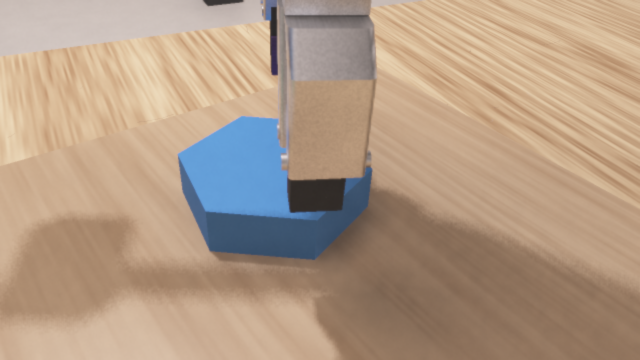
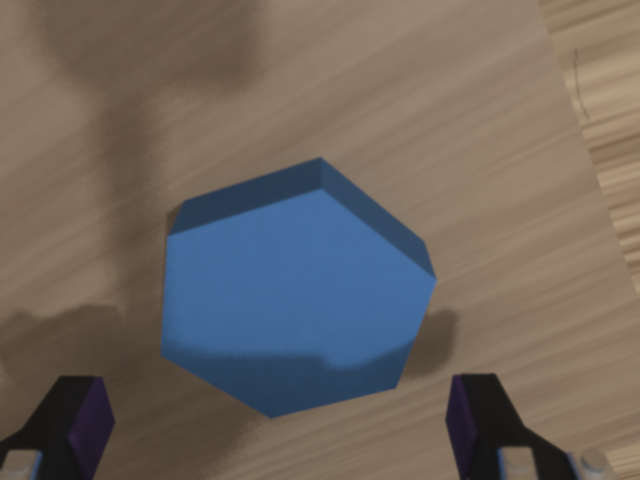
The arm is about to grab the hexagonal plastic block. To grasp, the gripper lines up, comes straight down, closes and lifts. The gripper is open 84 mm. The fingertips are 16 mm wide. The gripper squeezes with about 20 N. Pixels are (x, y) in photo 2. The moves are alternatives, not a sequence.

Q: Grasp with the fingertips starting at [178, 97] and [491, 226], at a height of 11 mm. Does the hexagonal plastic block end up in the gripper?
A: No

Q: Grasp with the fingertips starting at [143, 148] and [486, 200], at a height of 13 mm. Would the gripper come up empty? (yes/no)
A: yes

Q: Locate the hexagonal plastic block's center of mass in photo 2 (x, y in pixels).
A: [293, 297]
